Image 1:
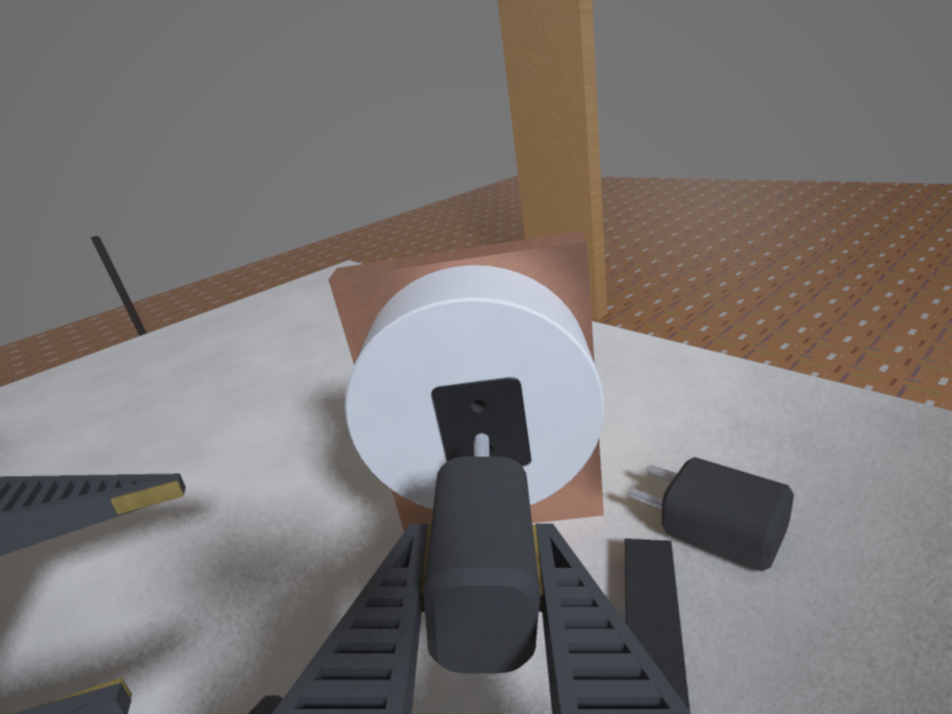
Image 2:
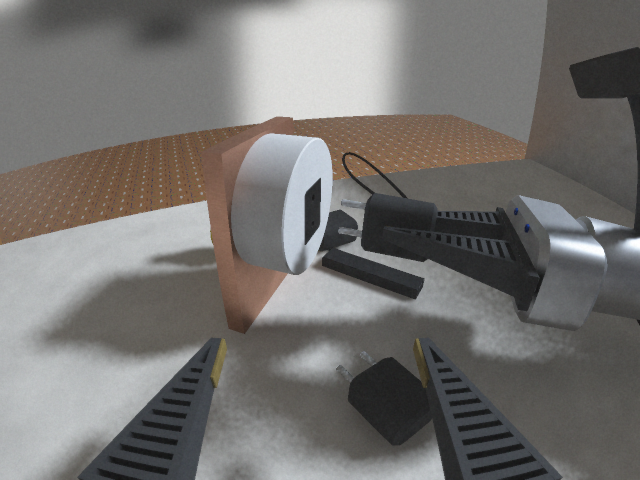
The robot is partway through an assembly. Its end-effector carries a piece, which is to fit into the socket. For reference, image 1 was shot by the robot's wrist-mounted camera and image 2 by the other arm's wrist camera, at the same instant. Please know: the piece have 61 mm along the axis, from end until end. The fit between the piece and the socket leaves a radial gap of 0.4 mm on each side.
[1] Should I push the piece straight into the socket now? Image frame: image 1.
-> No. Roll the piece 9° counterclockwise, as seen from its tail end. Then slide it straight in.
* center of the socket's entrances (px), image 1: [482, 428]
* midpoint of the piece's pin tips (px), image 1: [481, 462]
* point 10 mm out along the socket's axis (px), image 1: [482, 445]
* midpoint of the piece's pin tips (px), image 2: [340, 216]
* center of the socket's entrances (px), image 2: [313, 211]
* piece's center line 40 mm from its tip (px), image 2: [400, 227]
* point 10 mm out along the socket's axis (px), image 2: [327, 213]
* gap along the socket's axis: 19.1 mm
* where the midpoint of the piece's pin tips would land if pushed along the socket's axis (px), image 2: [312, 211]
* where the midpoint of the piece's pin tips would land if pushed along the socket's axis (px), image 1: [482, 428]
